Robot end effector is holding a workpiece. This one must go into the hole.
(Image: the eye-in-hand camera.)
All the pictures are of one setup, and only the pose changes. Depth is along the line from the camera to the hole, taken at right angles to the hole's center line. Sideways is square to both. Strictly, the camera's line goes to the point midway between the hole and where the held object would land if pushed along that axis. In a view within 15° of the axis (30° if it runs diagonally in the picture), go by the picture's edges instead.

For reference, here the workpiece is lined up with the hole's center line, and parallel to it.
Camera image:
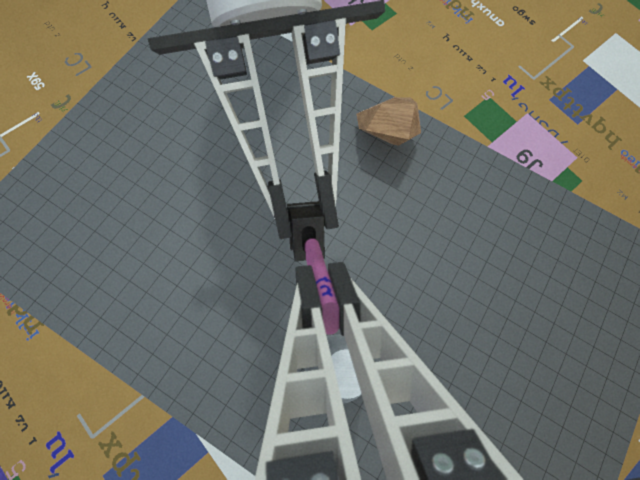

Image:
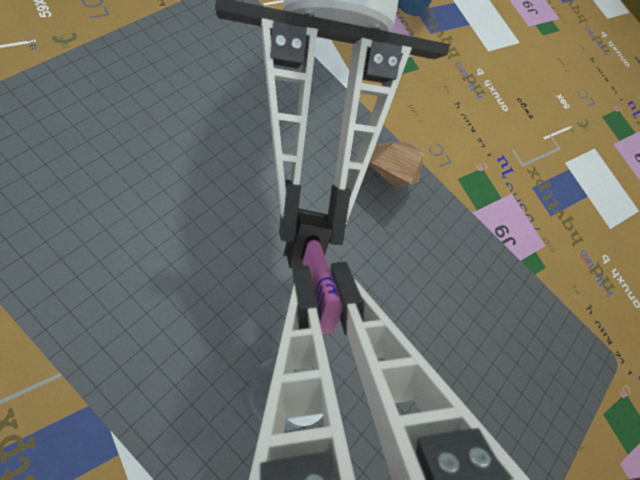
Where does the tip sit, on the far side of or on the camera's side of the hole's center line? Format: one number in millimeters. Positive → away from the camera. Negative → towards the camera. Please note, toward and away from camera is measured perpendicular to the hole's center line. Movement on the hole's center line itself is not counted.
+0.4
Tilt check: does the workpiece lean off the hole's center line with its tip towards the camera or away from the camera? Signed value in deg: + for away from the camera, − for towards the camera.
0.0
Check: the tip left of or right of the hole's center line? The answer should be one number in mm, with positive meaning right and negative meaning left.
-0.2
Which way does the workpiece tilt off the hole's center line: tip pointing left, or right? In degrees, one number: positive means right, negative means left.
-0.1
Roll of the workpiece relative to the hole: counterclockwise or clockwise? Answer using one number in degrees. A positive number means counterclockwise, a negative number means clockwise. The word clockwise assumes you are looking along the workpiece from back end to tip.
0.0
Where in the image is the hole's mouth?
[310, 249]
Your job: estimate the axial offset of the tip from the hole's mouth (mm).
5.3

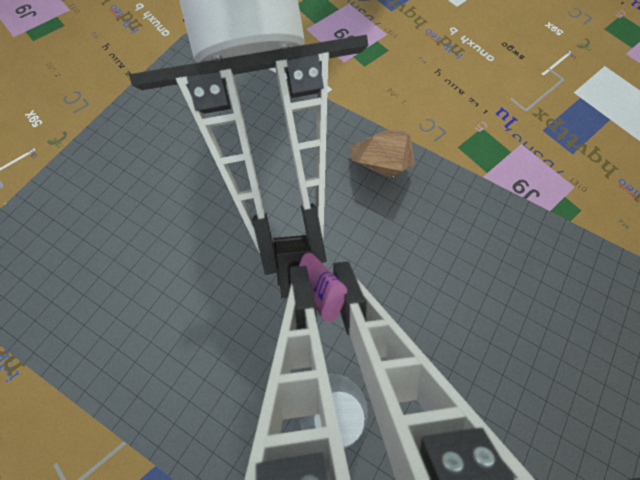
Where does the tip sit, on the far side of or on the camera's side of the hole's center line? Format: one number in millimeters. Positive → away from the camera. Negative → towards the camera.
-4.8
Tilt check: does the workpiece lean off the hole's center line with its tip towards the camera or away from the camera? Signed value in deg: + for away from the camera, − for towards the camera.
+9.4
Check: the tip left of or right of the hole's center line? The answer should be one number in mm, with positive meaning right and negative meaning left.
+6.7
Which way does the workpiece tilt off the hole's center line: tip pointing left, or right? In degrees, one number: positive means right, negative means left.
-7.3
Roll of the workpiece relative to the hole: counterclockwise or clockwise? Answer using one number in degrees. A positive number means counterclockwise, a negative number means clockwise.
-26.2
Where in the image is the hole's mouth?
[295, 275]
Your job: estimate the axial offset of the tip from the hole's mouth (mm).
2.0

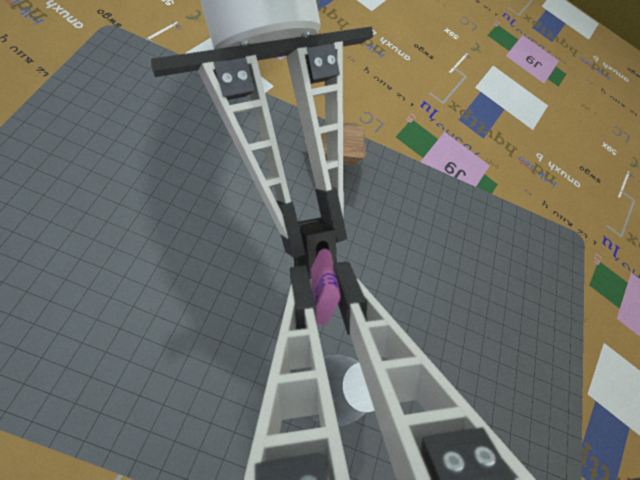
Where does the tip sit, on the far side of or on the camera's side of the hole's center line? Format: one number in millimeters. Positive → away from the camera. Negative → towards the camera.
-4.6
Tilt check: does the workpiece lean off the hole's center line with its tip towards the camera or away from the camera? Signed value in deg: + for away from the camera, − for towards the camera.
+20.7
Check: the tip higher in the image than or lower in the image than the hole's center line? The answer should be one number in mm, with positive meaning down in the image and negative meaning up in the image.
+4.3
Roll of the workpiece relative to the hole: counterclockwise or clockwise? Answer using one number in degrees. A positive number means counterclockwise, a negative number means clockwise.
-28.7
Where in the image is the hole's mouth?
[322, 254]
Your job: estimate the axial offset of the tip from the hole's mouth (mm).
11.4

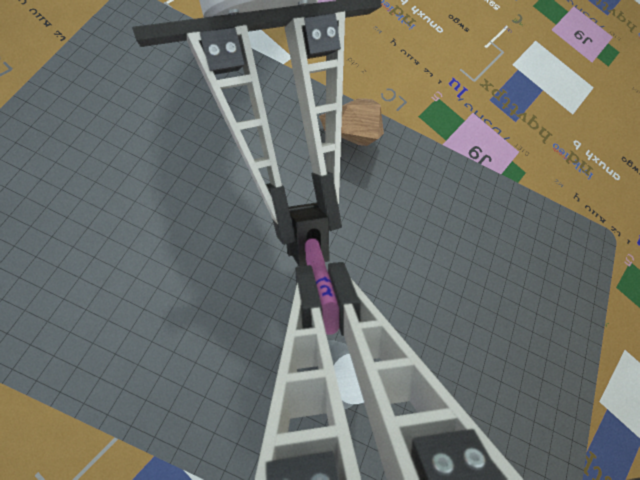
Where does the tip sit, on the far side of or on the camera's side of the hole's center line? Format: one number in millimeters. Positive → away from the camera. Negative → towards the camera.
+1.2
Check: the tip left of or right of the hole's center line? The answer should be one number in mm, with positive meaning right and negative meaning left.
-4.0
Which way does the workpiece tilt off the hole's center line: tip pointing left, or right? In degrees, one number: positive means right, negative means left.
+10.0
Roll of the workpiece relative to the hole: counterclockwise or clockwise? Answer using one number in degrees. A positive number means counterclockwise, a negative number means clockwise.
+0.4
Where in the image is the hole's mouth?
[313, 242]
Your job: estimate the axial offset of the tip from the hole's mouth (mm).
5.5

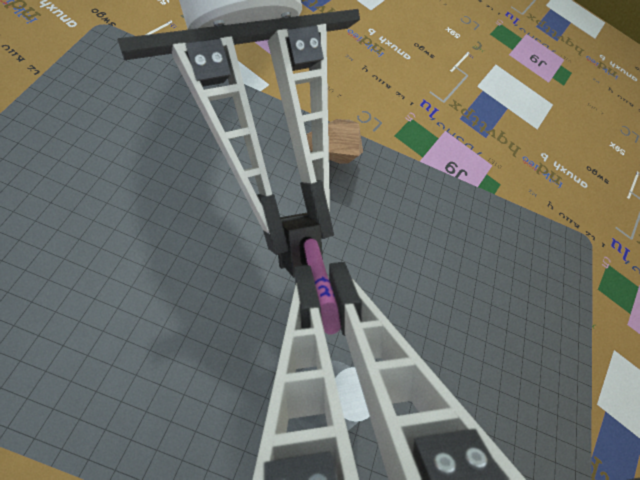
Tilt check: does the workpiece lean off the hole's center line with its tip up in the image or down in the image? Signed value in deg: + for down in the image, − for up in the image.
-6.8
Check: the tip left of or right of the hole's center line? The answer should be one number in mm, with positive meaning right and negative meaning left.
+2.7
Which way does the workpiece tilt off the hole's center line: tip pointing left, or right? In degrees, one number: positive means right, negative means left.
+15.2
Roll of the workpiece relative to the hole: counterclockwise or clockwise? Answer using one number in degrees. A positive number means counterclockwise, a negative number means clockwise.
+6.6
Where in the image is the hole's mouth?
[307, 251]
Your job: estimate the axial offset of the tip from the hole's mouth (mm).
1.6

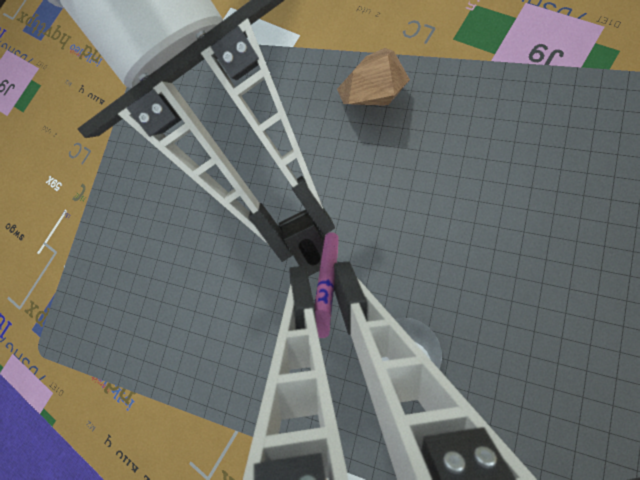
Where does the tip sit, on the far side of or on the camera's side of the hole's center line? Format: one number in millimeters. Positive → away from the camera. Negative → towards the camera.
-2.1
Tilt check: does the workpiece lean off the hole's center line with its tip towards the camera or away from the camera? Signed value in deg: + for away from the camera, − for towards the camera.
-3.6
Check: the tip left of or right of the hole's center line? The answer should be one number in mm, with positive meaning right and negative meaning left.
+13.2
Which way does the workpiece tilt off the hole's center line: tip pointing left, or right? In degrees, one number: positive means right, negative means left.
+15.5
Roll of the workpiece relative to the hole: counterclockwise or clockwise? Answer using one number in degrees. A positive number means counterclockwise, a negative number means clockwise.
-26.1
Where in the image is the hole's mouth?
[309, 252]
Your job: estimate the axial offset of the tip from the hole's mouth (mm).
3.5
